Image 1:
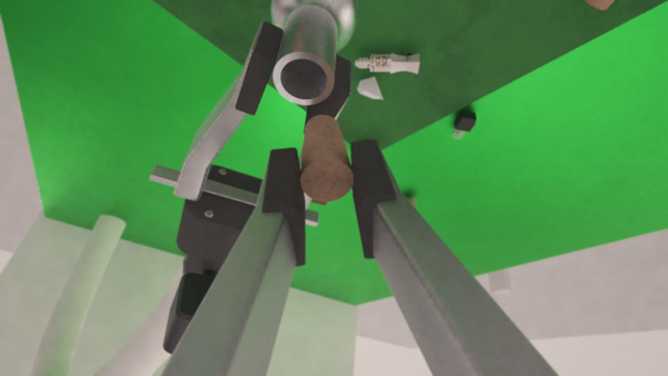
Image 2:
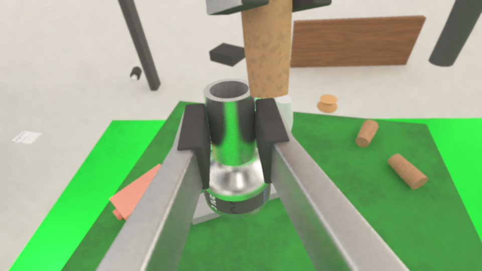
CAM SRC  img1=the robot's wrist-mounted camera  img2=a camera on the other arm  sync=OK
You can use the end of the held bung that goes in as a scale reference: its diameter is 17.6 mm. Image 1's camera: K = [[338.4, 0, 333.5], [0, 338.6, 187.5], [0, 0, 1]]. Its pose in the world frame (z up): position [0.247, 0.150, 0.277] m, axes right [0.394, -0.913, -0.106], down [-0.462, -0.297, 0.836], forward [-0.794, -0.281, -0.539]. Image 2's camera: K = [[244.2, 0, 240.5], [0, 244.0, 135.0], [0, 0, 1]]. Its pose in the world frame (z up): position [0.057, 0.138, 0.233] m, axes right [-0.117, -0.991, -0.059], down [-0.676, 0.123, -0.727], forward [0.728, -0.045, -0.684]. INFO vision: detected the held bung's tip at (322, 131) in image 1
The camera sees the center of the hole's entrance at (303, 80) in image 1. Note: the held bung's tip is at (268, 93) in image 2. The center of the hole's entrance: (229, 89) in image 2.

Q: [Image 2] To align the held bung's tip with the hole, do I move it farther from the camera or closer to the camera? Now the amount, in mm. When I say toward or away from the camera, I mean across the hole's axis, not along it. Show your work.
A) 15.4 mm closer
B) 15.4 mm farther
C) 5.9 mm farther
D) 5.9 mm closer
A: Image 2: tip at (268, 93), hole at (229, 89)
Image 1: tip at (322, 131), hole at (303, 80)
Let g be the gap along the axis, d the offset away from image 2's camera, and s the offset to the right in image 2
s ≈ 17.2 mm
In image 2 it looks -3.1 mm out along the axis: 0.9 g + 0.43 d - 0.04 s = -3.1
In image 1 it looks 19.2 mm out along the axis: 0.57 g - 0.78 d + 0.26 s = 19.2
Solving: g = 4.7 mm, d = -15.4 mm
Answer: B

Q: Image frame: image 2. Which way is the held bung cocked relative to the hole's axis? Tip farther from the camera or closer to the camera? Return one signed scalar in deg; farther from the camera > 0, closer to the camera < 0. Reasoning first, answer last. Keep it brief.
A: If it were straight, the held bung would be seen about 63° from end-on
It's seen about 78° from end-on
Its back end leans 78 - 63 = 15° farther from the camera, so its tip points closer to the camera
Answer: -15

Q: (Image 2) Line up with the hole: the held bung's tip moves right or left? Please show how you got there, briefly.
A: Tip at (268, 93), hole at (229, 89)
Gap along the axis ≈ 4.7 mm
Pushed straight in, it lands at (268, 104)
Its miss has a component of 38.9 px right
Scale that way ≈ 2.26 px/mm
Offset = 38.9 / 2.26 = 17.2 mm
Answer: left
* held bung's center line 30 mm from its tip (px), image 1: (326, 169)
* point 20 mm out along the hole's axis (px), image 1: (298, 113)
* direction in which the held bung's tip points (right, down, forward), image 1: [-0.07, -0.61, 0.79]
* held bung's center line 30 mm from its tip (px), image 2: (266, 11)
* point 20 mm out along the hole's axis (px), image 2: (225, 45)
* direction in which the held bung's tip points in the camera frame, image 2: [0.07, 0.93, 0.36]
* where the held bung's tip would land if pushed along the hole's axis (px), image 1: (322, 123)

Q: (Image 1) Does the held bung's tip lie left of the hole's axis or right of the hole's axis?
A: right

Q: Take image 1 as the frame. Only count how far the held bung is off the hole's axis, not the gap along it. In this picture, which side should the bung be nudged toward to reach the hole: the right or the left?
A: It should be nudged toward the left.
